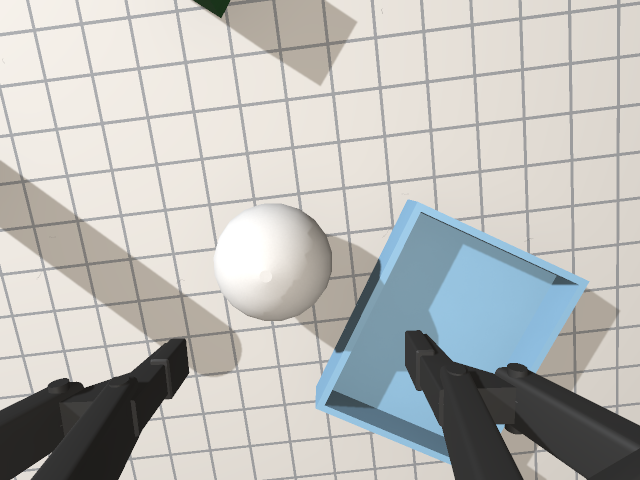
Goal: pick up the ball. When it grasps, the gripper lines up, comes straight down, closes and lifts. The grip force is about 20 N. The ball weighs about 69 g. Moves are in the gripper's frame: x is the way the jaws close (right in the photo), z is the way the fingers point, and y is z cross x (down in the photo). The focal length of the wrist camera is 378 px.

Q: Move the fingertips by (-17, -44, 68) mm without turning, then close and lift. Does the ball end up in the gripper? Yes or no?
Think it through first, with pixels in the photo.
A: Open fingertips: (193, 207) and (338, 202)
Their height above the table: 38 mm
Way in: clear.
The fingers overlap it by 9 mm from their tips.
They meet a corner or a slope.
That's too steep for friction to hold.
Answer: No

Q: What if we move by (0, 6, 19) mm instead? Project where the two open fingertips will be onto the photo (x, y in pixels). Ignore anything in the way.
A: (207, 347) and (393, 341)

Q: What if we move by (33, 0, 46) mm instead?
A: (296, 305) and (455, 300)

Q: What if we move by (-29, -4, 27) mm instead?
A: (138, 318) and (316, 312)

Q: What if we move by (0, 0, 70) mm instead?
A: (235, 292) and (374, 287)

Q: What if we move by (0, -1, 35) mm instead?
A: (216, 314) and (386, 308)

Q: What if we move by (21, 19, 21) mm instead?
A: (265, 375) and (447, 368)
